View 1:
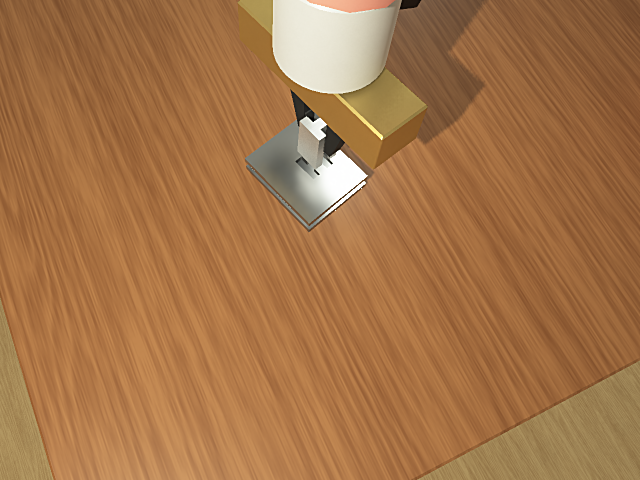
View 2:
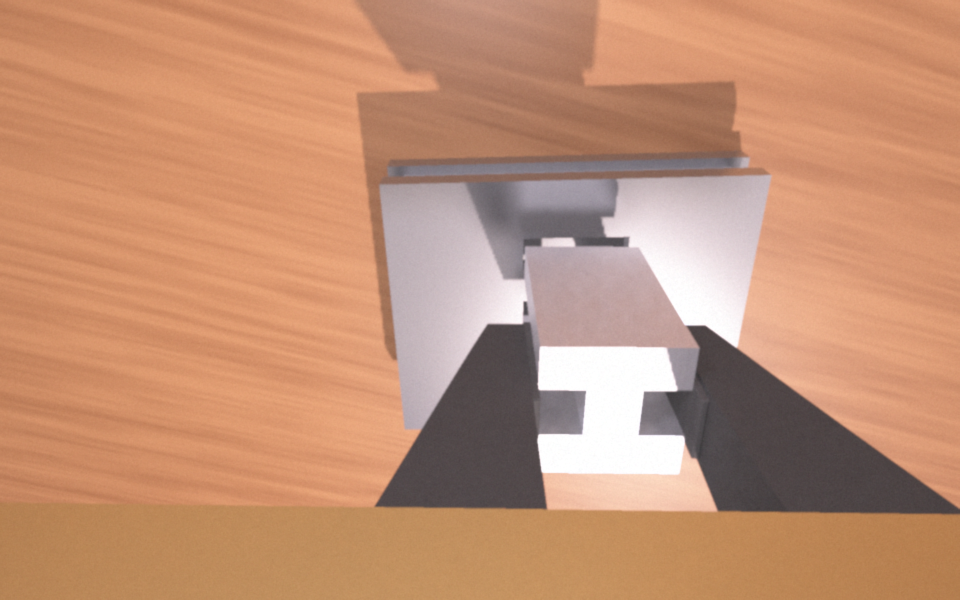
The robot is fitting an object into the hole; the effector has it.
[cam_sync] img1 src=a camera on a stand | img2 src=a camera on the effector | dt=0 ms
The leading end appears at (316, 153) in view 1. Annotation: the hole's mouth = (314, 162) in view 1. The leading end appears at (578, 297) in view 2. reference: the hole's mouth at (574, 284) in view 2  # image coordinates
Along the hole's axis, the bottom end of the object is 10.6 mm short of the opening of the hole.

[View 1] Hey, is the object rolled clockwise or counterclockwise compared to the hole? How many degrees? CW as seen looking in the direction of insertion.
1° clockwise

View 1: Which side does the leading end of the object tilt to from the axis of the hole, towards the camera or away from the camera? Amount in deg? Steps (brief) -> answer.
If it were straight, the object would be seen about 31° from end-on
It's seen about 34° from end-on
Its rear end leans 34 - 31 = 3° away from the camera, so its leading end points towards the camera
Answer: 3° towards

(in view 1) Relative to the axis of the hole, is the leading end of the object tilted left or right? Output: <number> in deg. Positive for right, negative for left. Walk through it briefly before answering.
Leading end at (316, 153)
30 mm back along its center line: (319, 130)
If it were straight, that would be at (317, 131)
The difference has a component of 1.9 px right
At about 1.36 px/mm, that's 1.9 / 1.36 = 1.4 mm
Its rear end leans asin(1.4 / 30) = 3° that way, so its leading end points left
Answer: -3

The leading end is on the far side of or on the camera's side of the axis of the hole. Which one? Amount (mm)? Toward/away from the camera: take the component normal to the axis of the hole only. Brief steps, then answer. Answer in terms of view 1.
View 1: leading end at (316, 153), hole at (314, 162)
View 2: leading end at (578, 297), hole at (574, 284)
Let g be the gap along the axis, d the offset away from view 1's camera, and s the offset to the right in view 1
s ≈ 1.5 mm
In view 1 it looks 7.2 mm out along the axis: 0.5 g + 0.87 d = 7.2
In view 2 it looks 2.7 mm out along the axis: 0.48 g - 0.76 d - 0.44 s = 2.7
Solving: g = 10.5 mm, d = 2.2 mm
Answer: 2.2 mm to the far side
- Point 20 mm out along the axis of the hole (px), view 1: (314, 149)
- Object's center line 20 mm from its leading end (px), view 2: (593, 348)
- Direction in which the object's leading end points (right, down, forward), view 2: [0.03, -0.43, 0.90]
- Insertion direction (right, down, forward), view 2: [0.02, -0.49, 0.87]
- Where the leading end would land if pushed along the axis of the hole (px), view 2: (571, 273)
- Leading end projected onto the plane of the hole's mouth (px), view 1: (316, 159)
